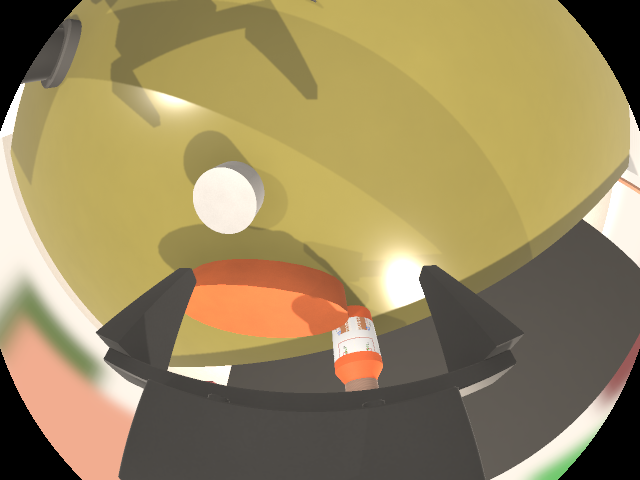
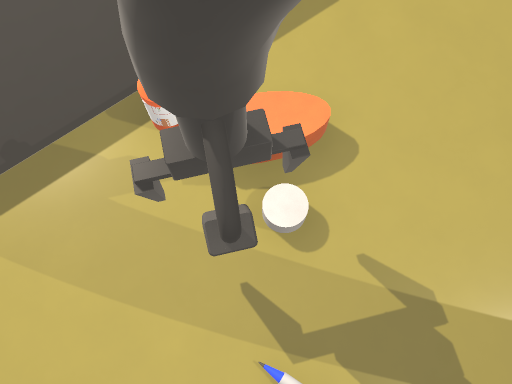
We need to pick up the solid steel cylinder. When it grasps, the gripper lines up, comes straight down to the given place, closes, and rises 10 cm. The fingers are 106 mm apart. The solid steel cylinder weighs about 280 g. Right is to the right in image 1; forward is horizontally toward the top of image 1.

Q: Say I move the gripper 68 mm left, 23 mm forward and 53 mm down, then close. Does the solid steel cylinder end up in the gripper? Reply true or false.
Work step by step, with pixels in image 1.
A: Open fingertips: (148, 200) and (281, 187)
Their height above the table: 19 mm
Way in: clear.
The fingers overlap it by 3 mm from their tips.
Width at the pads: 44 mm
Once gripped, the pads press on it about 5° from head-on.
Weight: about 280 g
Center of mass: (229, 196), 6 mm horizontally from the middle of where it's gripped
The pads can hold that.
Answer: true

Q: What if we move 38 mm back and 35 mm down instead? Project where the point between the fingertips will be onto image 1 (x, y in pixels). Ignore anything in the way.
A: (308, 286)

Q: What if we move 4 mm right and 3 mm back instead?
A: (312, 282)

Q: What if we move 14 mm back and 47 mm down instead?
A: (308, 246)

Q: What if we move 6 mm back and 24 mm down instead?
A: (306, 256)

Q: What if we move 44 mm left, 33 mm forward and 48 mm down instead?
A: (230, 177)

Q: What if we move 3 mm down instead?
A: (304, 273)
